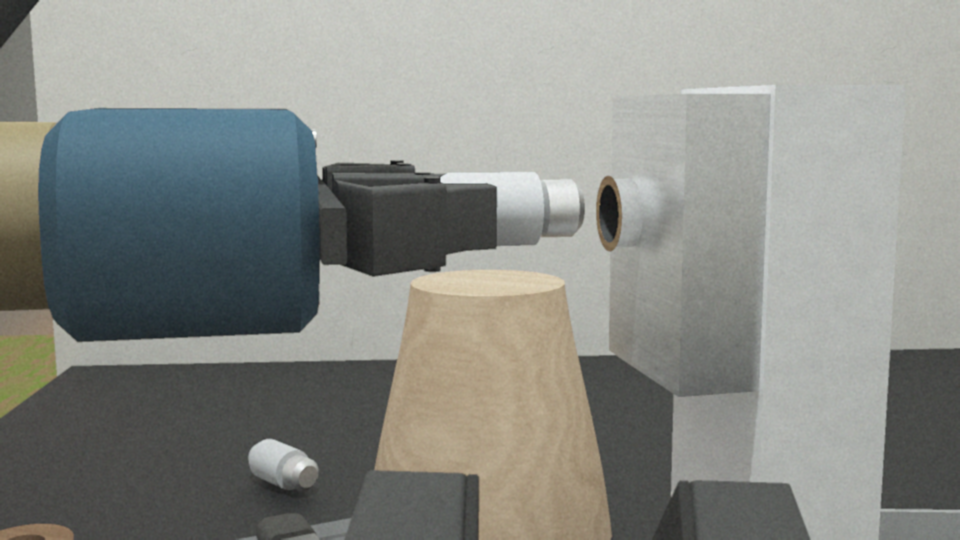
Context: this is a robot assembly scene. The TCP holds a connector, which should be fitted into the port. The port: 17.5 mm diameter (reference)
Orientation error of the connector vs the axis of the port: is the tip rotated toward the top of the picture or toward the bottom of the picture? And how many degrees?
down, 1°

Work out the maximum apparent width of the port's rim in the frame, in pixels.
58 px

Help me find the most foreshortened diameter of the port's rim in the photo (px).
20 px

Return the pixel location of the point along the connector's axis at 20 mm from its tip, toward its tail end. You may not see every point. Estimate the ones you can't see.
[514, 209]

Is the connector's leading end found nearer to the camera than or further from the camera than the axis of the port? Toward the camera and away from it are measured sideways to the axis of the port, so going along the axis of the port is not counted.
further

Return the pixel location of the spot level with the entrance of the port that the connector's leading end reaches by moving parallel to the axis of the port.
[606, 207]

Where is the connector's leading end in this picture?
[578, 208]

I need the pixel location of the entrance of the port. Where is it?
[608, 213]

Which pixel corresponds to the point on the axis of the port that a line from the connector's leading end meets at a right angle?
[580, 214]

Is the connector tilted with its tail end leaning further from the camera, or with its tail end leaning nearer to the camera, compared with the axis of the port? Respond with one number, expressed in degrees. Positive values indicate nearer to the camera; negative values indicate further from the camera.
0

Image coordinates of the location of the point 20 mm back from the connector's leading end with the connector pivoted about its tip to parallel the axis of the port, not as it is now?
[514, 210]

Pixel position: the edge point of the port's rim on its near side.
[618, 213]

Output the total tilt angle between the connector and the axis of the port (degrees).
1°
